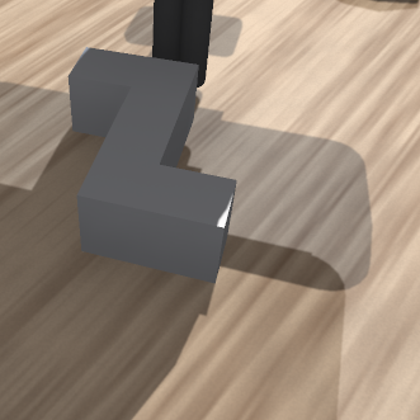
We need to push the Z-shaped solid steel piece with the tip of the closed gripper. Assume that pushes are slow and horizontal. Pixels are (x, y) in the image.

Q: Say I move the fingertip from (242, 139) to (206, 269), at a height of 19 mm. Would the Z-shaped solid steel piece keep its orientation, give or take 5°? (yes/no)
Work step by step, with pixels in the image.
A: In the image, it goes mostly down.
The center of mass is at (143, 152). Projected to the push's height, it's at (144, 138).
The push's line passes right of the center of mass.
Pushing down, right of the center of mass, turns it clockwise.
Answer: no
